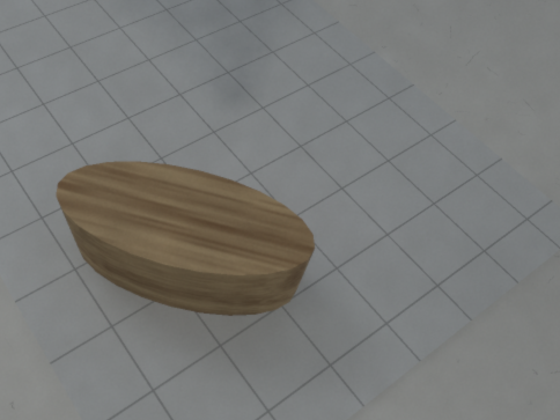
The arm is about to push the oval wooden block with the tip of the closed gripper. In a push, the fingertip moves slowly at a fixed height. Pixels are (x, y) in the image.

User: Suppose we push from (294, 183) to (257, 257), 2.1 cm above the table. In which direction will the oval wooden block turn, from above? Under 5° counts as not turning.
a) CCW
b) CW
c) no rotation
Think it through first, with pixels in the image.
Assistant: In the image, it goes mostly down.
The center of mass is at (184, 240).
The push's line passes right of the center of mass.
Pushing down, right of the center of mass, turns it clockwise.
Answer: b
